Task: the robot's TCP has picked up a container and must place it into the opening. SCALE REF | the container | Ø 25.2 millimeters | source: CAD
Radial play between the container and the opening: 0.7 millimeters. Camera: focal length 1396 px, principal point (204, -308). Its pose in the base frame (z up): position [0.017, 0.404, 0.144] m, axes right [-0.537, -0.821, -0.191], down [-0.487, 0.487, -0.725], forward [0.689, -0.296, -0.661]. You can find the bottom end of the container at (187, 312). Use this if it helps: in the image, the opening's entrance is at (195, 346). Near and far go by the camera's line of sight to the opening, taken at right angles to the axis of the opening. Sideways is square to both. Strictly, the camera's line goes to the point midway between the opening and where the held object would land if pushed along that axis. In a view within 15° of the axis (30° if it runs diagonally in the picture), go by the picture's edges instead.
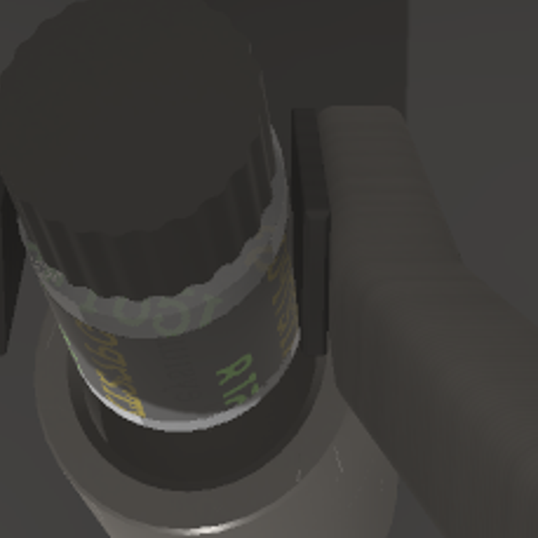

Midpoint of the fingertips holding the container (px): (159, 171)
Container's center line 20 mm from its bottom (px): (161, 223)
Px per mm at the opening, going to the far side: 8.8
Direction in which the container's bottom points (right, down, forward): [0.12, 0.73, 0.67]
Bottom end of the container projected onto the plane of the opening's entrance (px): (203, 346)
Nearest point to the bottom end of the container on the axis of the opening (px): (179, 312)
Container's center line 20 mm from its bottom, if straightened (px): (146, 223)
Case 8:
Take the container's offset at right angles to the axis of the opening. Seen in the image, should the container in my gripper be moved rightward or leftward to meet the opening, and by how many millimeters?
Leftward, 0.8 mm
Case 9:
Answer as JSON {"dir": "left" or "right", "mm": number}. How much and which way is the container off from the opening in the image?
{"dir": "right", "mm": 0.8}
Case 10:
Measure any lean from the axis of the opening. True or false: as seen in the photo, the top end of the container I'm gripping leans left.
False
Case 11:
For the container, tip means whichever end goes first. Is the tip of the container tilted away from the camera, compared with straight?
Yes
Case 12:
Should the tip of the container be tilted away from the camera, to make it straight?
No
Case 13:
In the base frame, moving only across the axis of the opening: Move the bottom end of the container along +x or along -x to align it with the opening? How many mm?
0.6 mm +x
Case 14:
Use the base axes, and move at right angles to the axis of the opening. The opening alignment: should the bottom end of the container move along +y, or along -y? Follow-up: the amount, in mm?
0.7 mm +y
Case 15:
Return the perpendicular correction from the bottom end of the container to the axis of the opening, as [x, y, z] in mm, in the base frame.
[0.6, 0.7, 0.0]
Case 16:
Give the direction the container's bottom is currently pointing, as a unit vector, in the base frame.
[0.05, 0.06, -1.00]
